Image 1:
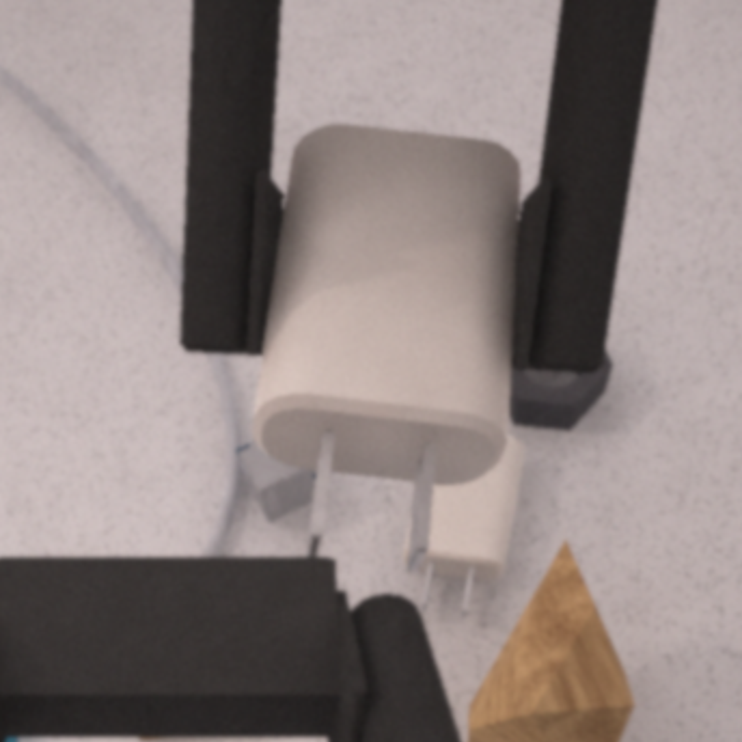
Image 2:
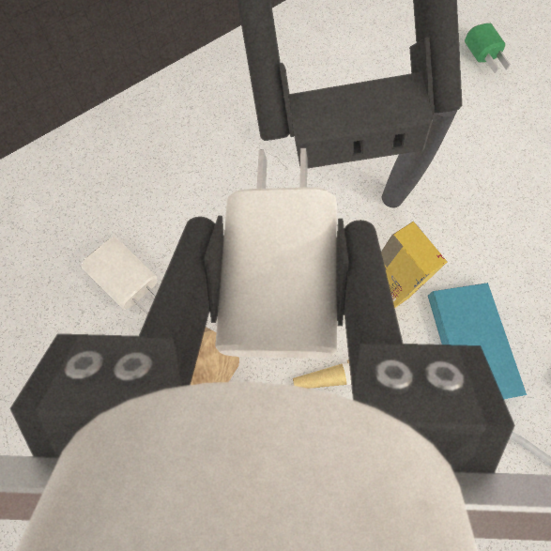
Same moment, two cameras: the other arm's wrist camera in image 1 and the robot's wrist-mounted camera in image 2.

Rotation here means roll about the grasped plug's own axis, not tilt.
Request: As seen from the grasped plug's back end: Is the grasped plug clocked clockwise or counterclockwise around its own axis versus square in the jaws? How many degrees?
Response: counterclockwise, 6°

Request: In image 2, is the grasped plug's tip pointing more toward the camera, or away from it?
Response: away
